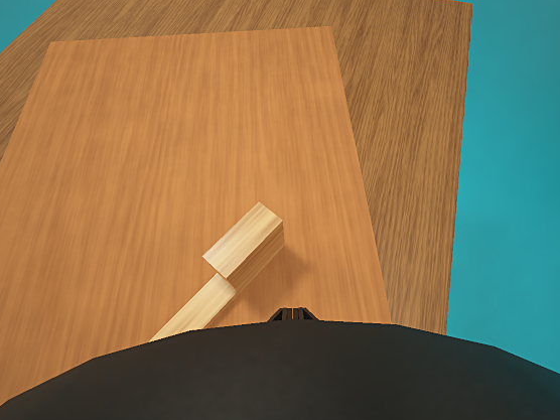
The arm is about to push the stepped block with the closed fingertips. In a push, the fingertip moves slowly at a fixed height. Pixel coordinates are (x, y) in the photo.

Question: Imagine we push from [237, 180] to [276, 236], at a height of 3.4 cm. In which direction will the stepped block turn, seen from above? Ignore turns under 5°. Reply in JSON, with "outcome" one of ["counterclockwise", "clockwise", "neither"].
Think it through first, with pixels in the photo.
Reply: In the photo, it goes mostly down.
The center of mass is at [237, 264]. Projected to the push's height, it's at [234, 260].
The push's line passes right of the center of mass.
Pushing down, right of the center of mass, turns it clockwise.
Answer: {"outcome": "clockwise"}
